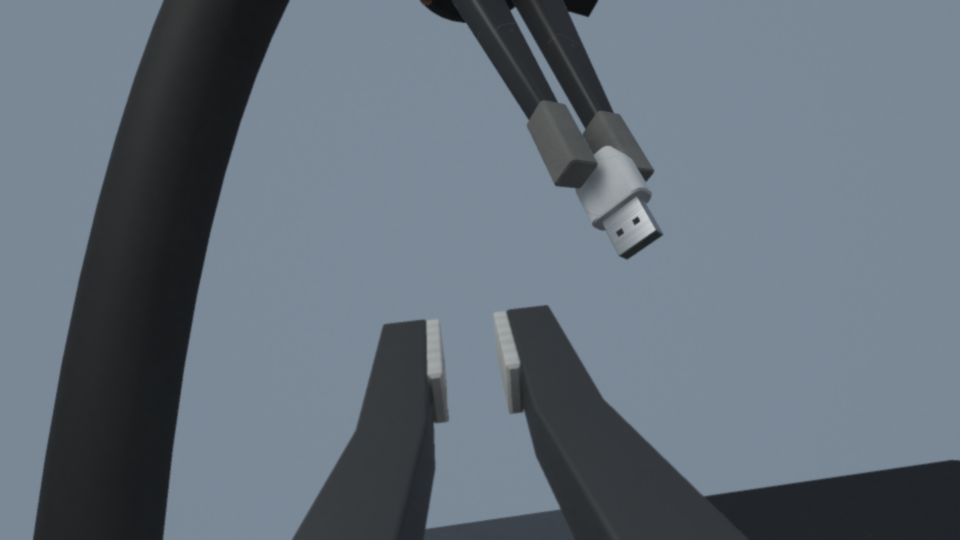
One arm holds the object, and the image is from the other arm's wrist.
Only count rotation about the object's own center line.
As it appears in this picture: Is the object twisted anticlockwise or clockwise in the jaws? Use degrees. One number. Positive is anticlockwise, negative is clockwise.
-21.5
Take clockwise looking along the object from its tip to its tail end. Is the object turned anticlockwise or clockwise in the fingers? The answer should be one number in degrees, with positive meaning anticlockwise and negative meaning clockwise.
-21.5
